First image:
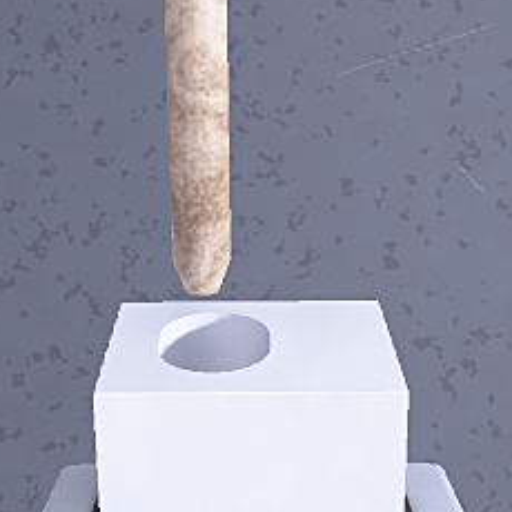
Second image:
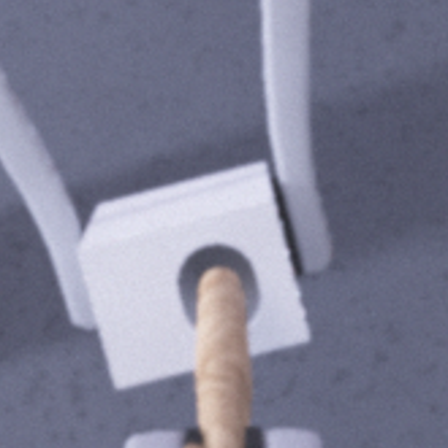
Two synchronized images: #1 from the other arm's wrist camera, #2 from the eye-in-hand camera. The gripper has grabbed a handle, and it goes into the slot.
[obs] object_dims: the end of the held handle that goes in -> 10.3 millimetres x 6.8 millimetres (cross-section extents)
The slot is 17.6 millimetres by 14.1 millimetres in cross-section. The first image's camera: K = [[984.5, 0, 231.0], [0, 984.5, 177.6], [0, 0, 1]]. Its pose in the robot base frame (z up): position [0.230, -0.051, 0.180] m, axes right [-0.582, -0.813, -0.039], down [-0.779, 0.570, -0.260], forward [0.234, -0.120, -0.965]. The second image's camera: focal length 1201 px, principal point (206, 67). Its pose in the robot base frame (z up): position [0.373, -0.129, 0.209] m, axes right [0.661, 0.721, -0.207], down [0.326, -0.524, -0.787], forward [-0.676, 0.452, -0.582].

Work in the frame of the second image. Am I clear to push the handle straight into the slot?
Yes. It's lined up and straight, so guide it straight in.
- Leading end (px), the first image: (202, 285)
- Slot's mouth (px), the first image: (214, 340)
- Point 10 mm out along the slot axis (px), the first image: (213, 266)
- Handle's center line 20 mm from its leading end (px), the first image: (198, 125)
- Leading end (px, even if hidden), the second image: (223, 291)
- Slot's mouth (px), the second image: (219, 291)
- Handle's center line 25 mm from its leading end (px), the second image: (223, 337)
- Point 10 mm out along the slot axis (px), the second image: (219, 308)
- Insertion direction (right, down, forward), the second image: [0.01, -0.09, 1.00]
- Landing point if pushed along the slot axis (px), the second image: (223, 278)
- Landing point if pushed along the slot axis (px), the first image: (204, 347)
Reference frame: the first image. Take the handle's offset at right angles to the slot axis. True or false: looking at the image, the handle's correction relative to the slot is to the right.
True
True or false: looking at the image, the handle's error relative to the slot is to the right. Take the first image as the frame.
False
